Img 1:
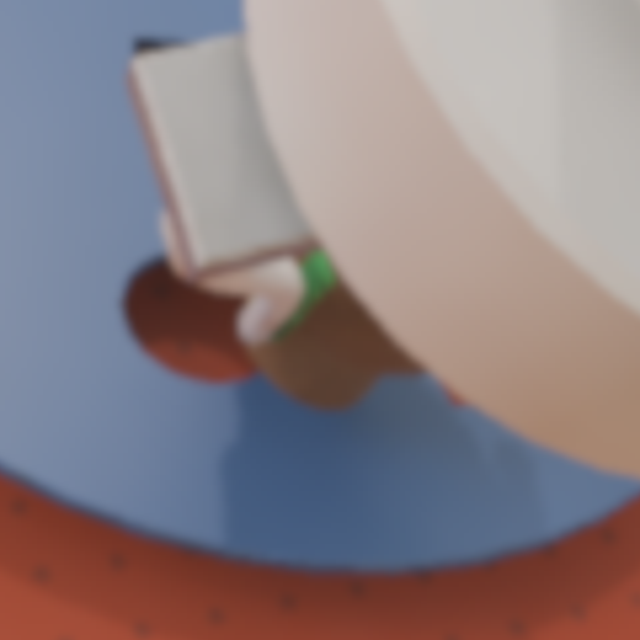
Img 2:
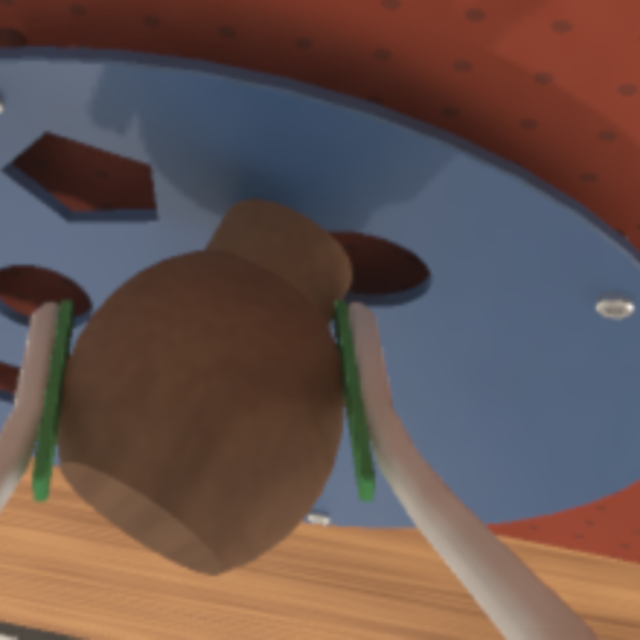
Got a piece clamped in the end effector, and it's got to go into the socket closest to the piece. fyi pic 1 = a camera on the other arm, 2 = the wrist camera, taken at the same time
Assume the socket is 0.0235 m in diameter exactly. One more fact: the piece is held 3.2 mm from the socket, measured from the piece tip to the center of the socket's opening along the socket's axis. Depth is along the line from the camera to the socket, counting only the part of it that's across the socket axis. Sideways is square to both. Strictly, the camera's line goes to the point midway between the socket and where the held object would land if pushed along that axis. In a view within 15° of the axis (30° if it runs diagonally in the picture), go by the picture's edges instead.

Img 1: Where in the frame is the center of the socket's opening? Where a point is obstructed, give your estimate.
[202, 314]

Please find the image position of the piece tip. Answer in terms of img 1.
[301, 354]

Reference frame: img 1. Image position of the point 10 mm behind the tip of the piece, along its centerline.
[341, 307]

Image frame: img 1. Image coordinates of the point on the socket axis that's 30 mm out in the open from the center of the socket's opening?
[257, 169]

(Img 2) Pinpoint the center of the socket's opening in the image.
[355, 270]

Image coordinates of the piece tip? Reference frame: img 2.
[290, 242]

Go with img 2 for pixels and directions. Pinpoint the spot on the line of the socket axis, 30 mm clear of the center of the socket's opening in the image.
[332, 470]

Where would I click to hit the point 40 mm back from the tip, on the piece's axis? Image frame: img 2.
[150, 497]

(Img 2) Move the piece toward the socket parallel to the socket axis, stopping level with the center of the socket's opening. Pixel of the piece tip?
[293, 223]

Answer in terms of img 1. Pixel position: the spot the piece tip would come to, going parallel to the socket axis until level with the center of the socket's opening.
[295, 368]

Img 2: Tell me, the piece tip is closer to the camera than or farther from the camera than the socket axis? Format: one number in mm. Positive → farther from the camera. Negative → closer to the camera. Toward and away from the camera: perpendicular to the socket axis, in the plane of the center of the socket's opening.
-11.0

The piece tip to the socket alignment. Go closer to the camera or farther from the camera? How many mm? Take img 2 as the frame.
farther, 11.0 mm

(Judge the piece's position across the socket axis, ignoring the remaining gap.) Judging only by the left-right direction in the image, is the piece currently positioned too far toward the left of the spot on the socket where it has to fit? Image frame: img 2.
Yes

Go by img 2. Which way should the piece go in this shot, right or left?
It should go right.

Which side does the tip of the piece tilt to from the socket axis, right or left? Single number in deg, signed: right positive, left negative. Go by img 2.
+18

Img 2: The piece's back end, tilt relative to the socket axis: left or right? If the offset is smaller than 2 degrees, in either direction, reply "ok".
left

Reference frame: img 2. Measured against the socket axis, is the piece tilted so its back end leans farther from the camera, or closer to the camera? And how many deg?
farther, 1 degree

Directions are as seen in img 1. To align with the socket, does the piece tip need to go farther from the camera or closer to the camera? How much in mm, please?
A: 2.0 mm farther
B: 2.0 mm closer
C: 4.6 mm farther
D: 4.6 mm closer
A
